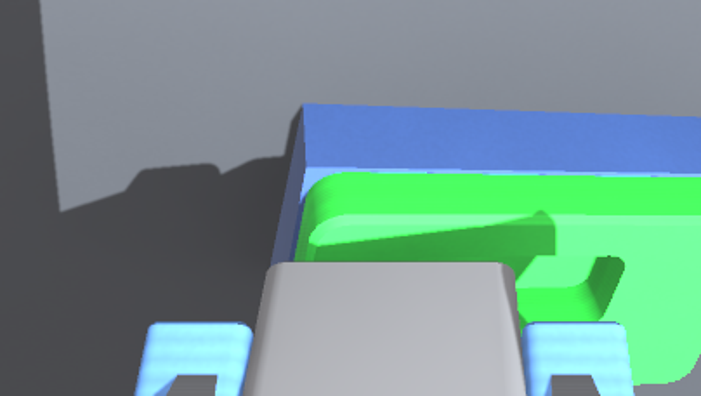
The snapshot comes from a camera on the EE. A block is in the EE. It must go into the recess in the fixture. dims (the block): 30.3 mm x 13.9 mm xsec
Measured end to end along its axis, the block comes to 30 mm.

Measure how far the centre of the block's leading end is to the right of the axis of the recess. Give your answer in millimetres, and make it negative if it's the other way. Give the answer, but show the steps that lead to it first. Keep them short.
Leading end at (391, 294), recess at (509, 294)
Gap along the axis ≈ 4.0 mm
Pushed straight in, it lands at (387, 268)
Its miss has a component of 113.5 px left
Scale that way ≈ 7.56 px/mm
Offset = 113.5 / 7.56 = 15.0 mm
So: -15.0

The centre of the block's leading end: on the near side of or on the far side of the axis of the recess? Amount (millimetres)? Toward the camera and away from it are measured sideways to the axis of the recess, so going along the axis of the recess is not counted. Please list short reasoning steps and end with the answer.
Leading end at (391, 294), recess at (509, 294)
Gap along the axis ≈ 4.0 mm
Pushed straight in, it lands at (387, 268)
Its miss has a component of 55.4 px to the near side
Scale that way ≈ 4.81 px/mm
Offset = 55.4 / 4.81 = 11.5 mm
So: near side, 11.5 mm

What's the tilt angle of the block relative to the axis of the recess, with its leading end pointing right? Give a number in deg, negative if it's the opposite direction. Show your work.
Leading end at (391, 294)
10 mm back along its center line: (388, 369)
If it were straight, that would be at (403, 369)
The difference has a component of 14.7 px left
At about 8.75 px/mm, that's 14.7 / 8.75 = 1.7 mm
Its back end leans asin(1.7 / 10) = 10° that way, so its leading end points right
So: 10

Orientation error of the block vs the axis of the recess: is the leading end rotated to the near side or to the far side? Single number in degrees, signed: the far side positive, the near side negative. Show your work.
Leading end at (391, 294)
10 mm back along its center line: (388, 369)
If it were straight, that would be at (403, 369)
The difference has a component of 3.2 px to the near side
At about 5.18 px/mm, that's 3.2 / 5.18 = 0.6 mm
Its back end leans asin(0.6 / 10) = 3° that way, so its leading end points to the far side
So: 3

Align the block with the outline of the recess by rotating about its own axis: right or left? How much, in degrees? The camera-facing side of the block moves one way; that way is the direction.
right, 12 deg

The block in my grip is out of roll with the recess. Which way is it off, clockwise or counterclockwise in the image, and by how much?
Counterclockwise, by 12°.
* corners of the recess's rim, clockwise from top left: (408, 257), (631, 255), (599, 326), (387, 333)
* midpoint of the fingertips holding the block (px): (388, 345)
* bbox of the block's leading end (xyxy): [273, 261, 507, 326]
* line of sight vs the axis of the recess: 55 deg
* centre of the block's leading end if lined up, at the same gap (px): (517, 320)
